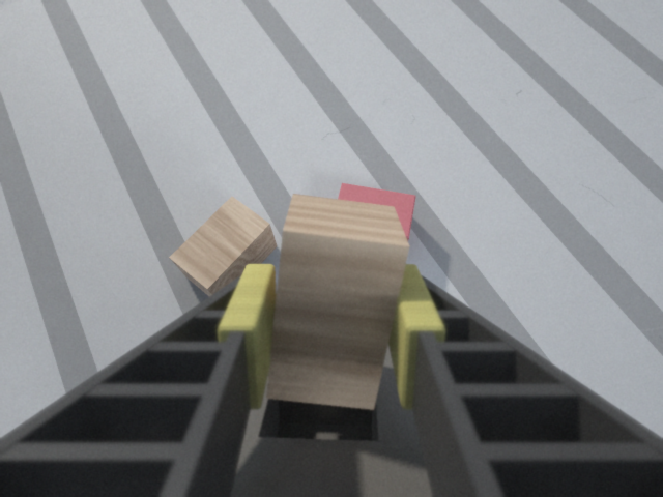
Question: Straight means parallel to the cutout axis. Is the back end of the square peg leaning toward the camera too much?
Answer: Yes
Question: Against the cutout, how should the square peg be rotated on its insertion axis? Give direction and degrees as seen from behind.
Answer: Clockwise 2.6°
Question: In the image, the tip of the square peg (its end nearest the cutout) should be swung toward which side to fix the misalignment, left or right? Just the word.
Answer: right
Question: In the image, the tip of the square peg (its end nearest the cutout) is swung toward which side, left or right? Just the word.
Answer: left
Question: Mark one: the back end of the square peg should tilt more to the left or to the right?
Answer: left
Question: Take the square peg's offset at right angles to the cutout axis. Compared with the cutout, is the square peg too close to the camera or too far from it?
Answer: Too far
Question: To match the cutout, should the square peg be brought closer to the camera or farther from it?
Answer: Closer
